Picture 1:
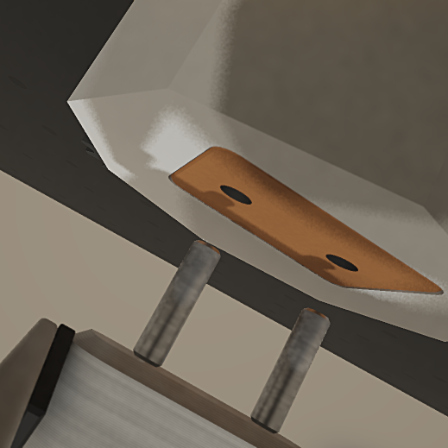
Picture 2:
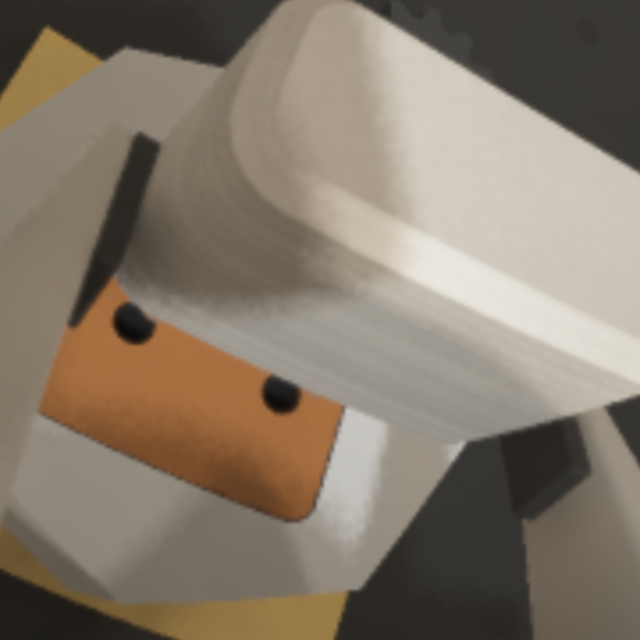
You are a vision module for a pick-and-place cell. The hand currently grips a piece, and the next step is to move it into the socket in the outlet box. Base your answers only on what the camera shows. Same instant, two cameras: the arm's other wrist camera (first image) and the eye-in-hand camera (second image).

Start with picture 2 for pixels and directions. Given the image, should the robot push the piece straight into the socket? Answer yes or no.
Yes. It's lined up and straight, so push it straight in.
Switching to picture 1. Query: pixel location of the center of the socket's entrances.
[289, 229]
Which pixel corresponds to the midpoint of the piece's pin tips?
[264, 280]
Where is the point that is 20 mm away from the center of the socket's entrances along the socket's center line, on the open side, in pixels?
[224, 355]
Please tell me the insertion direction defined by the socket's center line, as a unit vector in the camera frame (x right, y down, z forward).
[0.49, -0.84, 0.23]
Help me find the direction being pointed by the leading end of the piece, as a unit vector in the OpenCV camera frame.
[0.48, -0.84, 0.23]
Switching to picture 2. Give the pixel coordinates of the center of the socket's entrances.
[209, 360]
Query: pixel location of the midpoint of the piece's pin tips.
[237, 343]
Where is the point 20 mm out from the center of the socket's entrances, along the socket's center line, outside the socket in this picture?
[287, 321]
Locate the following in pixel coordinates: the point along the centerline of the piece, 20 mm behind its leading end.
[328, 297]
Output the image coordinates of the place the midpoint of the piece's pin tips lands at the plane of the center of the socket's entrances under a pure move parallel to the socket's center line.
[208, 357]
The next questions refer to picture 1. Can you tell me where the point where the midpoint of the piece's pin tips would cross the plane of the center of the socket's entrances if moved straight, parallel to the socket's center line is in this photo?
[290, 230]
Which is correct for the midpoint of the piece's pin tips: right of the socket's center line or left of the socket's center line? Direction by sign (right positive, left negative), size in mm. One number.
0.1
